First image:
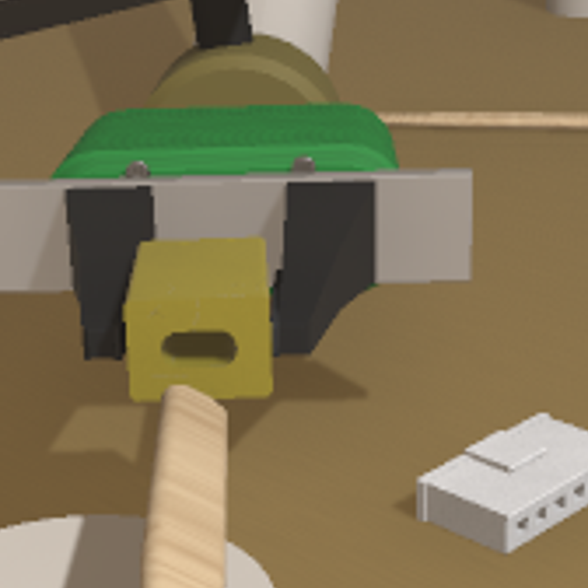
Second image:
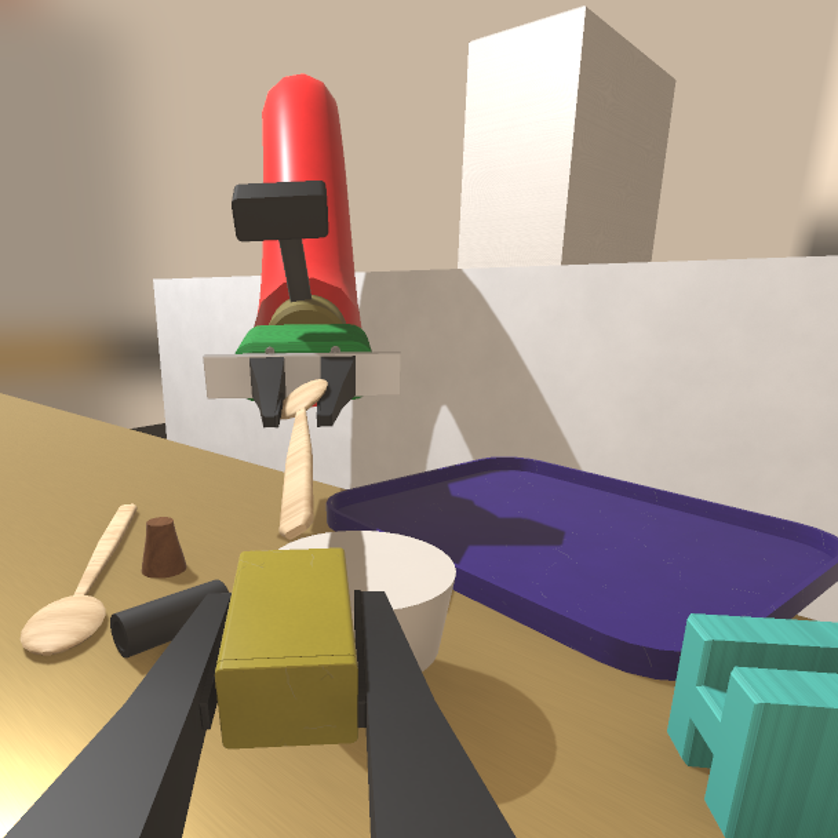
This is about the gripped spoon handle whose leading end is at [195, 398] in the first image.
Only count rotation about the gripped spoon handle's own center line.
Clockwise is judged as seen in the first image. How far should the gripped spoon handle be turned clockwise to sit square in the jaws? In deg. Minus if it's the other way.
-31

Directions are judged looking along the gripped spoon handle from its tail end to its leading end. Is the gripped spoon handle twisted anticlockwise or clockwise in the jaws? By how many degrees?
Clockwise, 31°

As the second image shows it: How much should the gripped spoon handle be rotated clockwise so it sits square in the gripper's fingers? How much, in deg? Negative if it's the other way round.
31
